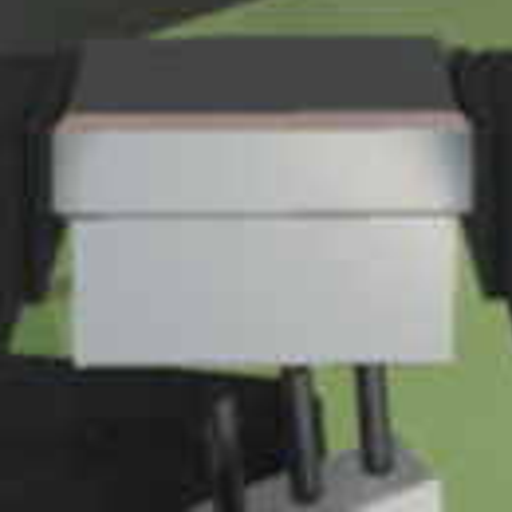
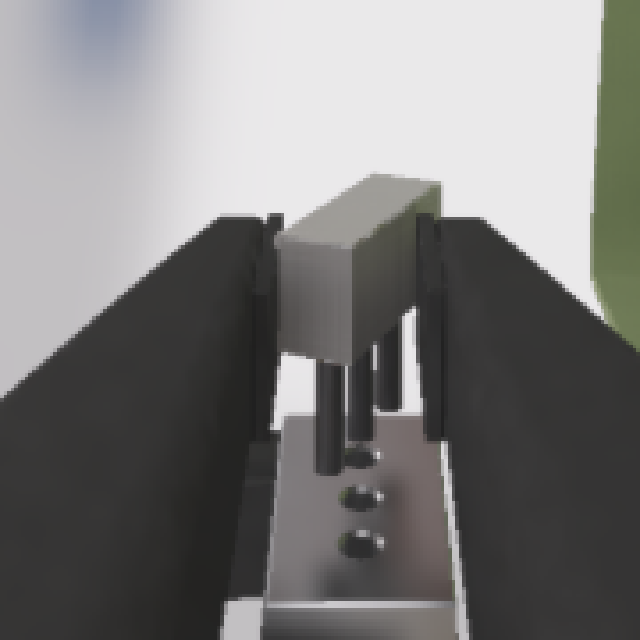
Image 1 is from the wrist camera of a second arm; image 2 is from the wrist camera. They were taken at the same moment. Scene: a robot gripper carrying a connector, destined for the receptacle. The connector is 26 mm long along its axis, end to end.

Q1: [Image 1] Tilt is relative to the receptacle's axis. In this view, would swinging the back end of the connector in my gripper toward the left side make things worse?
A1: No

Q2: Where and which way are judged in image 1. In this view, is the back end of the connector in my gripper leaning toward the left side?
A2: No

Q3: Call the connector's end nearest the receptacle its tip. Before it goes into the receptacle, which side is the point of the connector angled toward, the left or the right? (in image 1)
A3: It's angled toward the left.

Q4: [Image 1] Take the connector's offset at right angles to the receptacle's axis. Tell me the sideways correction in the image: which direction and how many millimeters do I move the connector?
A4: Left, 3.0 mm
